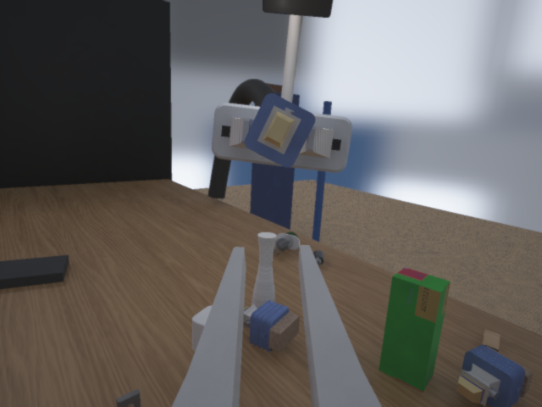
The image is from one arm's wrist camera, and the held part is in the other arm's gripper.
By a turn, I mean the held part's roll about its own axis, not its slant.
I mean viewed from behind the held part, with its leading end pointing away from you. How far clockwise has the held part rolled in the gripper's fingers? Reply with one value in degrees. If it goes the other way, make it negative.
-19.7
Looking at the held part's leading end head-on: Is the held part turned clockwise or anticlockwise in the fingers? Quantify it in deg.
clockwise, 19.7°
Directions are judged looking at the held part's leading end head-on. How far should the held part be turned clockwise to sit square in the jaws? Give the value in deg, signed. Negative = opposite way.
-19.7
